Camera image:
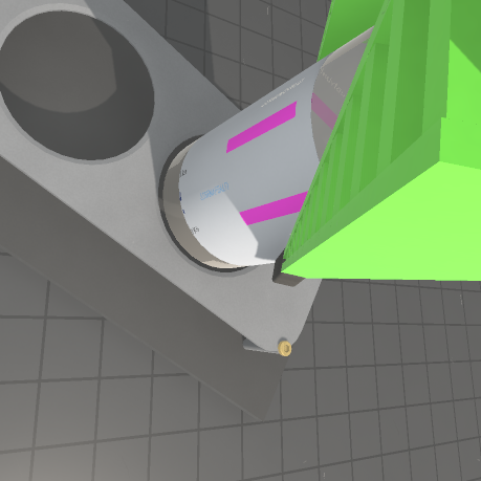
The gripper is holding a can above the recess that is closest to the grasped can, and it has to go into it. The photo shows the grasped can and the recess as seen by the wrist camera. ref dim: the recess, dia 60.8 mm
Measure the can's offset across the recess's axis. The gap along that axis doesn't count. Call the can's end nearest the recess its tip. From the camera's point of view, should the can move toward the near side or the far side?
Toward the far side.
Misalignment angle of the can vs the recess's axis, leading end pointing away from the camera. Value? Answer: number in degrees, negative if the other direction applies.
+0.2
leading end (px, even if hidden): [219, 203]
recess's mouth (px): [223, 200]
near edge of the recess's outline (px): [164, 222]
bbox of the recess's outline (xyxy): [159, 133, 278, 272]
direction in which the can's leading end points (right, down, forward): [-0.48, 0.19, 0.86]
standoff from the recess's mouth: 2.3 mm
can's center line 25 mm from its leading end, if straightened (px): [256, 189]
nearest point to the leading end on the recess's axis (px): [226, 199]
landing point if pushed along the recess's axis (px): [216, 204]
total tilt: 0.3°
